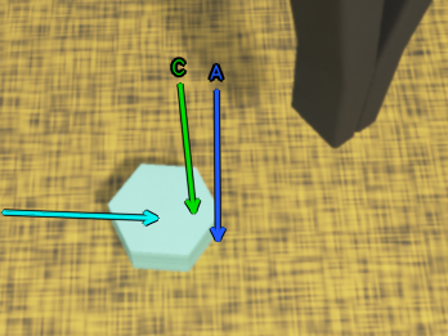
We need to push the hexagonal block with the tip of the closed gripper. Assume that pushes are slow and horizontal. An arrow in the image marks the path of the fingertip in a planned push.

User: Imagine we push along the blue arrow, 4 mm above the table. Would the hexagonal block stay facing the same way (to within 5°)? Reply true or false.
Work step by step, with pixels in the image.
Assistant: The push goes from [216, 91] to [217, 239].
In the image, it goes mostly down.
The center of mass is at [164, 217].
The push's line passes right of the center of mass.
Pushing down, right of the center of mass, turns it clockwise.
Answer: false
